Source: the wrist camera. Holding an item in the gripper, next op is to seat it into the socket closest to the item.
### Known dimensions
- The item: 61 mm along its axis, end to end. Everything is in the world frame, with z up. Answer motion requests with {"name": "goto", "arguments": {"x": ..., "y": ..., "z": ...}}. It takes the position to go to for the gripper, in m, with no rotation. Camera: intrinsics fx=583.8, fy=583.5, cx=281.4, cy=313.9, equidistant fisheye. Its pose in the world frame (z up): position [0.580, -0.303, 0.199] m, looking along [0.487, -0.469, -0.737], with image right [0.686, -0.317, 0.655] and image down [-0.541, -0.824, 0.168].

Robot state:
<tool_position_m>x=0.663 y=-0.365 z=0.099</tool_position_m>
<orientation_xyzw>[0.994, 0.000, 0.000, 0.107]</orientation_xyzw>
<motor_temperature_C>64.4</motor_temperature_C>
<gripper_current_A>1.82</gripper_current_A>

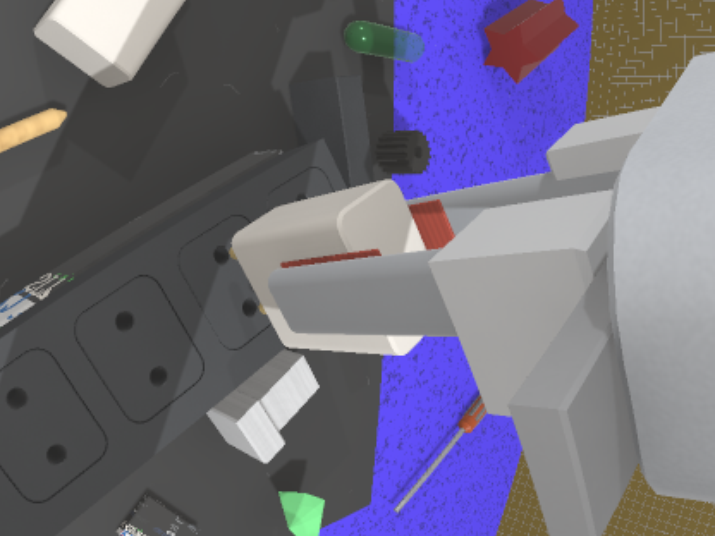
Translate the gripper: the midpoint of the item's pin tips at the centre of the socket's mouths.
{"name": "goto", "arguments": {"x": 0.663, "y": -0.367, "z": 0.091}}
